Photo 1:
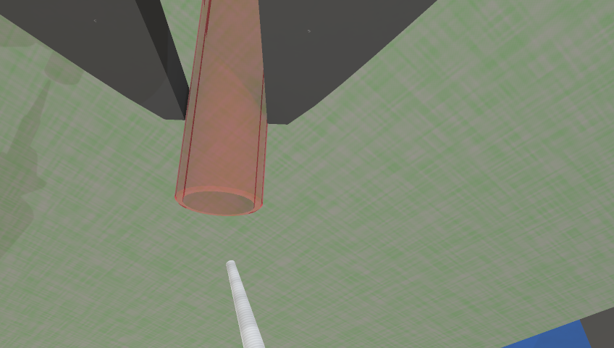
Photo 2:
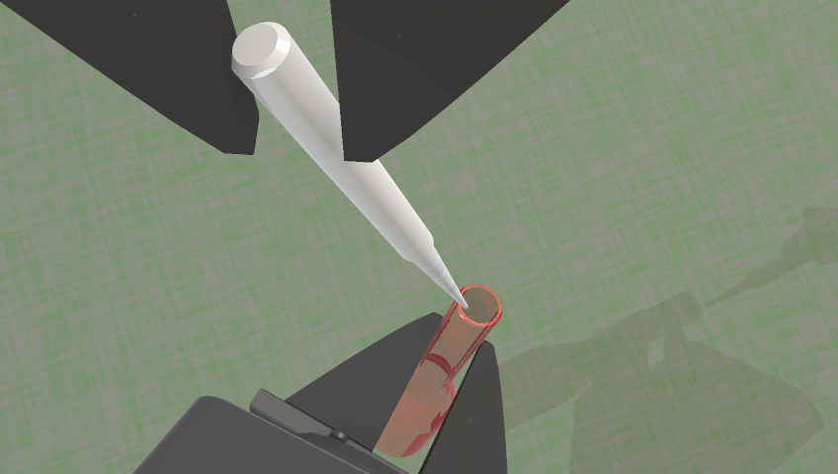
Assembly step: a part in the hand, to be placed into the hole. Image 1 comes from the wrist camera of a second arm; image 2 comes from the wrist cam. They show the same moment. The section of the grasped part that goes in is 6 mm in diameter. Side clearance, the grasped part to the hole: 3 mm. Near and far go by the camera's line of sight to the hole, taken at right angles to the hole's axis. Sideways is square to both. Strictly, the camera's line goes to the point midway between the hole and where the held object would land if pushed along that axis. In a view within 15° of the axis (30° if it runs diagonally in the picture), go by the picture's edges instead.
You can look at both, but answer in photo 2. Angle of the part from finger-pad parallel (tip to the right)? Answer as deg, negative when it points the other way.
19.2

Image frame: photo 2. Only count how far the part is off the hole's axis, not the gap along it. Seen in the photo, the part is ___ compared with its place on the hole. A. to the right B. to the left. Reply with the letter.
B

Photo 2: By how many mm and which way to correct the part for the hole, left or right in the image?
3 mm right

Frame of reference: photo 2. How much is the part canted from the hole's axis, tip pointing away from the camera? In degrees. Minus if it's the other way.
27.1

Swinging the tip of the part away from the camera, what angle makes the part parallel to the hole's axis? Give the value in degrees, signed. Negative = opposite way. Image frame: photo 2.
-27.1

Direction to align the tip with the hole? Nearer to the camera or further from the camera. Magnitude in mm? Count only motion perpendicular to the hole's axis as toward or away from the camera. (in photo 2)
further, 11 mm

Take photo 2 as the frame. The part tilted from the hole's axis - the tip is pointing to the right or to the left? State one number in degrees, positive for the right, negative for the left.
16.8

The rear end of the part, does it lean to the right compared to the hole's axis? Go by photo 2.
no
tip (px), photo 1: (230, 263)
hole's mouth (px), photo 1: (219, 203)
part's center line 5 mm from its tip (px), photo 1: (238, 292)
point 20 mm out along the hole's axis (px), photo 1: (206, 327)
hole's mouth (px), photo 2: (479, 304)
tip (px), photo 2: (465, 306)
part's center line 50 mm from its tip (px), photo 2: (417, 246)
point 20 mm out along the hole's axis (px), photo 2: (502, 271)
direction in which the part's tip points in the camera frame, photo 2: [0.26, 0.34, 0.90]
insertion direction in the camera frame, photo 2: [-0.24, 0.54, 0.81]
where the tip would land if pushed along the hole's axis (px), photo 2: (453, 325)
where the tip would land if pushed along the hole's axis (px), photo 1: (237, 181)

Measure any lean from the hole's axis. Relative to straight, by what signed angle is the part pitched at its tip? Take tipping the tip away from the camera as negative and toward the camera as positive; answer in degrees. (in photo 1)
-27.7°
